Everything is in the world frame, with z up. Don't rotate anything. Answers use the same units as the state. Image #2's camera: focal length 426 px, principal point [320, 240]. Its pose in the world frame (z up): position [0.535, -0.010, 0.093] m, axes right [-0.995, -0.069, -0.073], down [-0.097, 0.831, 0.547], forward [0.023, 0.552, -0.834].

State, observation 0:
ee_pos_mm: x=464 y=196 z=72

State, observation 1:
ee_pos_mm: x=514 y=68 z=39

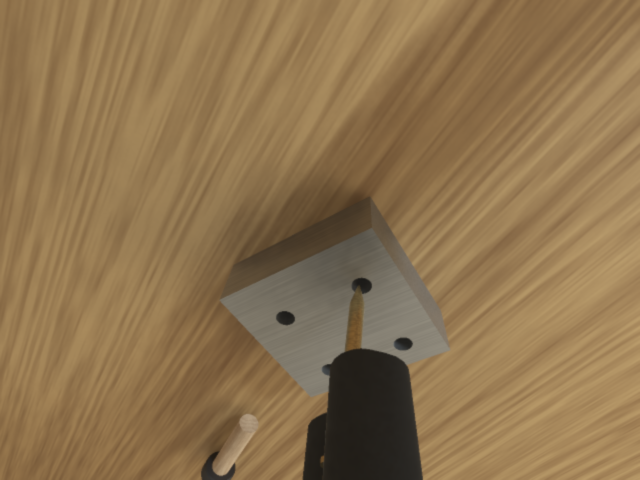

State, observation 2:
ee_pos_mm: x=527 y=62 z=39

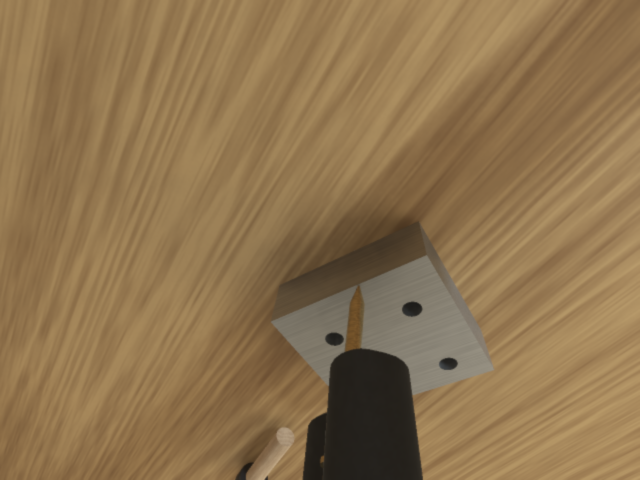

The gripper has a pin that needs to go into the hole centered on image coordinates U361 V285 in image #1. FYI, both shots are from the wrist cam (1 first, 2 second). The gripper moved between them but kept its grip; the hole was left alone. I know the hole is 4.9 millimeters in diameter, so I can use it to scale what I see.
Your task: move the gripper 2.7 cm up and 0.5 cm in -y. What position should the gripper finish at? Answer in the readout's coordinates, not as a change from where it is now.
x=527 y=57 z=66
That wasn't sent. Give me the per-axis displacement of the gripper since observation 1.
x=13 y=-6 z=0
